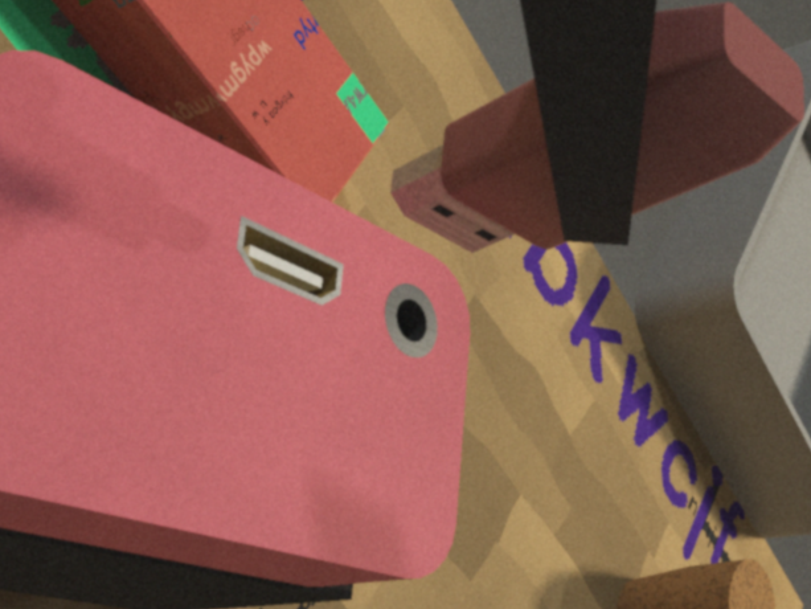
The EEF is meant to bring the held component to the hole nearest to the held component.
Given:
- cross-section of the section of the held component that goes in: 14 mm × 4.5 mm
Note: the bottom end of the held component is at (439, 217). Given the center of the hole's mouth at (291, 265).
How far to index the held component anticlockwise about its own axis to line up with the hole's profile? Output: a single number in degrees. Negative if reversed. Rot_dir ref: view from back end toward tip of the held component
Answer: 4
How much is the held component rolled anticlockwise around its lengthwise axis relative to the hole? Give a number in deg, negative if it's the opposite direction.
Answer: -4
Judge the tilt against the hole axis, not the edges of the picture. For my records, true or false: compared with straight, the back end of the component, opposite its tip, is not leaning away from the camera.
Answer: True
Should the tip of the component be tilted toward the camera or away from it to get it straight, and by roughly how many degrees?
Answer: Toward the camera, 3°
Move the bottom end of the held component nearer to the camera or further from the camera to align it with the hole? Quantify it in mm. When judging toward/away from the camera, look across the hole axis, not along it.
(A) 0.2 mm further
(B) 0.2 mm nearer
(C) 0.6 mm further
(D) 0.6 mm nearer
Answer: C
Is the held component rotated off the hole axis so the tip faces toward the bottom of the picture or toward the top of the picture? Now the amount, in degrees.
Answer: Down, 6°
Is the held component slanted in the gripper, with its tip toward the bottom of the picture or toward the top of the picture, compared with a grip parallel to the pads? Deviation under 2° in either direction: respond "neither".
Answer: Down
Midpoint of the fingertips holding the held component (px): (603, 164)
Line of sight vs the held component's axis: 48°
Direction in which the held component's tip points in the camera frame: [-0.76, 0.22, 0.61]
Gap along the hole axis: 24.4 mm
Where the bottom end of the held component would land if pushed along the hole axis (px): (286, 263)
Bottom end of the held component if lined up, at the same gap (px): (443, 220)
